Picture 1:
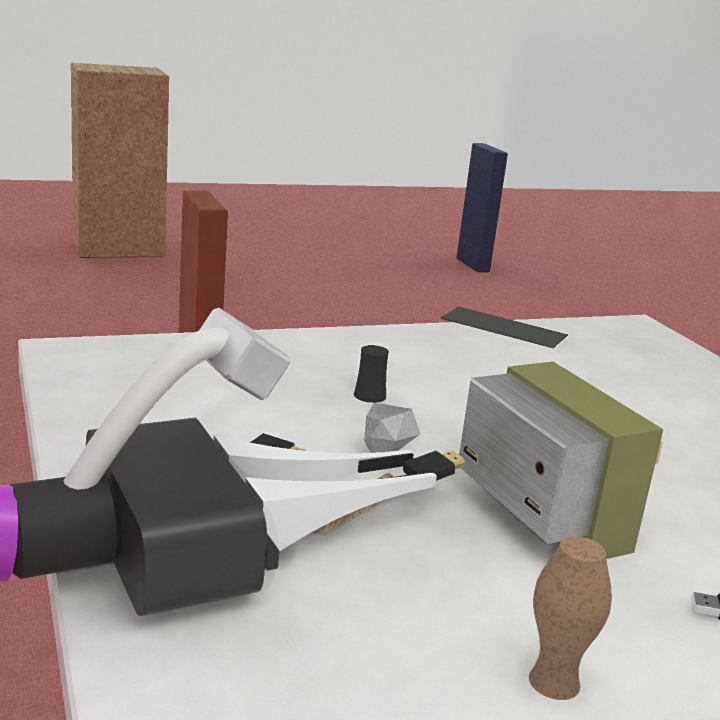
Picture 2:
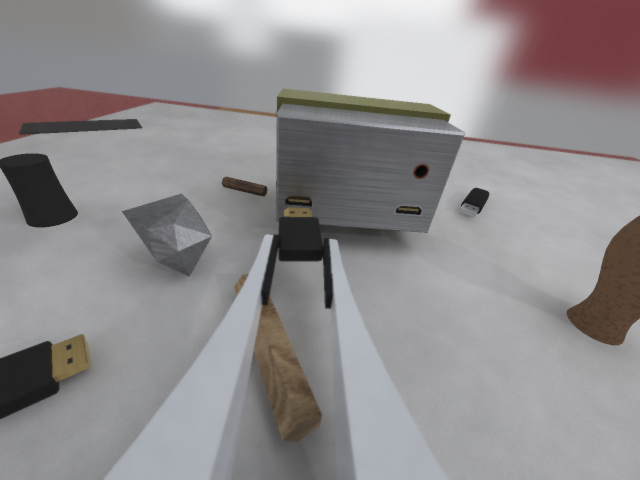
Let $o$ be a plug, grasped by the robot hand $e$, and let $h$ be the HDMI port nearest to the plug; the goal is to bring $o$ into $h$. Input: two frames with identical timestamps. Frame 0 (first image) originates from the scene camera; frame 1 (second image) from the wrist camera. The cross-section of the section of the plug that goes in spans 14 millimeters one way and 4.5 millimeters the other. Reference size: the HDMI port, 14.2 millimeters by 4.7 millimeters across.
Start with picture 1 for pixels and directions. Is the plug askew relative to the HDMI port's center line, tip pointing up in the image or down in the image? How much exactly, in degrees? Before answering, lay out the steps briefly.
Tip at [458, 457]
30 mm back along its center line: [415, 473]
If it were straight, that would be at [412, 464]
The difference has a component of 9.1 px down in the image
At about 1.81 px/mm, that's 9.1 / 1.81 = 5.0 mm
Its tail end leans asin(5.0 / 30) = 10° that way, so its tip points up in the image
Final answer: Up, 10 deg
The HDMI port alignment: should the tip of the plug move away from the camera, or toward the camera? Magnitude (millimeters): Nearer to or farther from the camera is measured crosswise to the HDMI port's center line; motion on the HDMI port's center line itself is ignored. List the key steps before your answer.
Picture 1: tip at [458, 457], HDMI port at [470, 453]
Picture 2: tip at [297, 210], HDMI port at [298, 201]
Let g be the gap along the axis, d the offset away from picture 1's camera, and s the offset downward in picture 1
s ≈ 0.9 mm
In picture 1 it looks 7.4 mm out along the axis: 0.84 g + 0.54 d = 7.4
In picture 2 it looks 0.0 mm across the axis (right is positive): -0.83 d + 0.56 s = 0.0
Solving: g = 8.4 mm, d = 0.6 mm
Final answer: Toward, 0.6 mm
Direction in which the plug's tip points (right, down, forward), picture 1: [0.84, -0.25, 0.47]
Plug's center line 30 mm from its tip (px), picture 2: [300, 253]
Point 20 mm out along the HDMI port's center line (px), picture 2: [296, 220]
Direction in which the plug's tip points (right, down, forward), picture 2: [-0.10, -0.68, 0.72]
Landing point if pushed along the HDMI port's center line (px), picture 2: [298, 203]
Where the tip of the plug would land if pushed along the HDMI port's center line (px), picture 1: [470, 455]
